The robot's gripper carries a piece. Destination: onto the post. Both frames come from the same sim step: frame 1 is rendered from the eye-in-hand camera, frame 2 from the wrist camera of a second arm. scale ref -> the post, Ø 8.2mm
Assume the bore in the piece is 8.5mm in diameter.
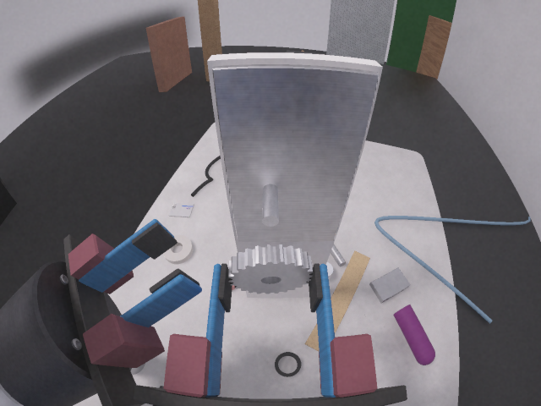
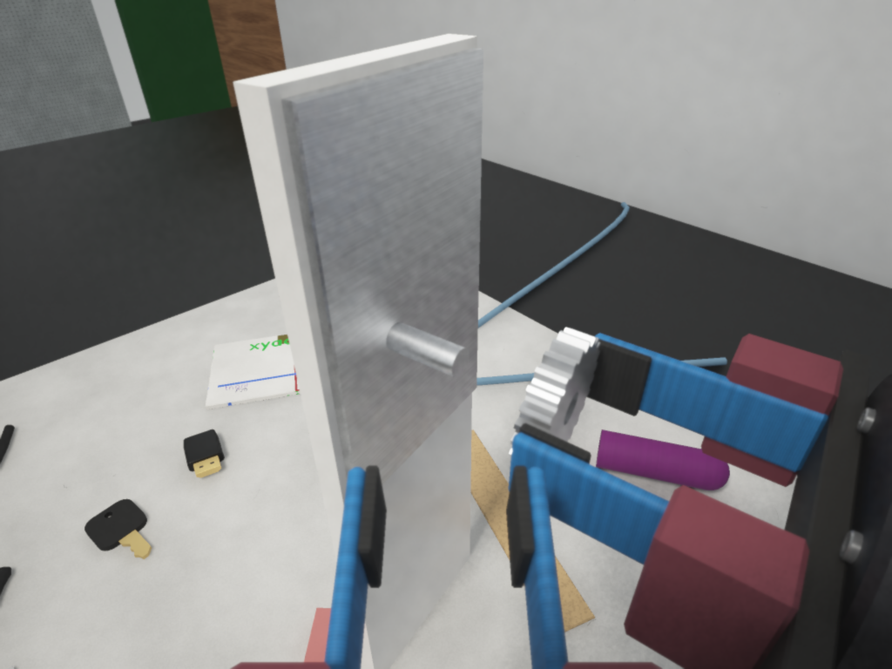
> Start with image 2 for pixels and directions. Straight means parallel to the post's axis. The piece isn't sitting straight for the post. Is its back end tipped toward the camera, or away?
Away
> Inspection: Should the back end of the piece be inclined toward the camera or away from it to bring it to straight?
The back end should be inclined 5° toward the camera.
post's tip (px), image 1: (270, 221)
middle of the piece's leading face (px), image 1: (270, 264)
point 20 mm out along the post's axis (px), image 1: (270, 257)
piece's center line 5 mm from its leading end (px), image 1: (270, 275)
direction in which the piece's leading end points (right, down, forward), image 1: [-0.06, -0.78, 0.63]
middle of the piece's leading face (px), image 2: (542, 396)
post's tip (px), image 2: (460, 362)
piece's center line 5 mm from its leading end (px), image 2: (562, 405)
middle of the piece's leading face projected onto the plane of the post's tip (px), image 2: (460, 363)
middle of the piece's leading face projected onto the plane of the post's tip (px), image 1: (270, 221)
